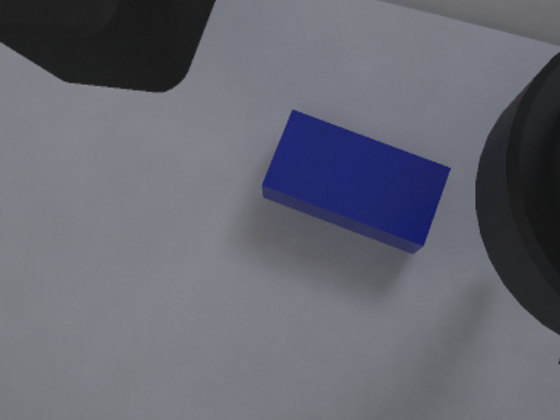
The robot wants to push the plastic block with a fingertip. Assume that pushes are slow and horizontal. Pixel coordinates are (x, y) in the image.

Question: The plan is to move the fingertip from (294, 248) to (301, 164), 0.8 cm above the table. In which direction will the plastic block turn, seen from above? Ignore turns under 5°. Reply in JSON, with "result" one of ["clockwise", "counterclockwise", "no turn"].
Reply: {"result": "clockwise"}
